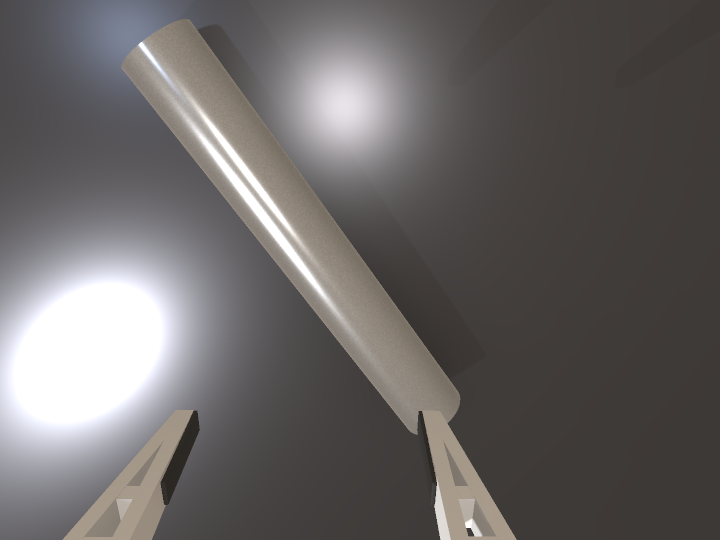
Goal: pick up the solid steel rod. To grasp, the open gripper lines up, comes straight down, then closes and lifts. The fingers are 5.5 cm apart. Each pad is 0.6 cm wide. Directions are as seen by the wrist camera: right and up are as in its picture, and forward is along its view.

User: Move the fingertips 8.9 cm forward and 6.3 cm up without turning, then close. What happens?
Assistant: A finger hits the solid steel rod on the way in.
